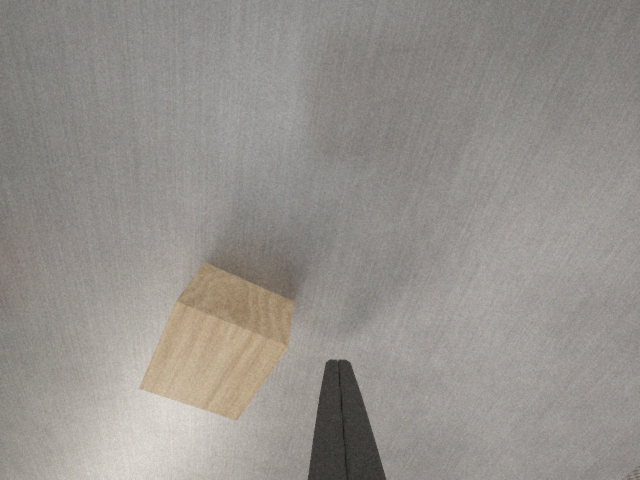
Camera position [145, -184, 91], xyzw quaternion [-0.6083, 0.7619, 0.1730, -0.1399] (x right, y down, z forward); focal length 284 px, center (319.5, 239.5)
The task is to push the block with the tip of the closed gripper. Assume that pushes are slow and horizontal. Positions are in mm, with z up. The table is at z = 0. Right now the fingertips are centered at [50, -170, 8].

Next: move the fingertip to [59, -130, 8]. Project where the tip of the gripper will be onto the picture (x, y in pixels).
[237, 361]

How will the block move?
It slides, and turns clockwise by about 25° (seen from above).

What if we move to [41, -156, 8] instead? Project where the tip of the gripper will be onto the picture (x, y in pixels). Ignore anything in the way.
[308, 381]
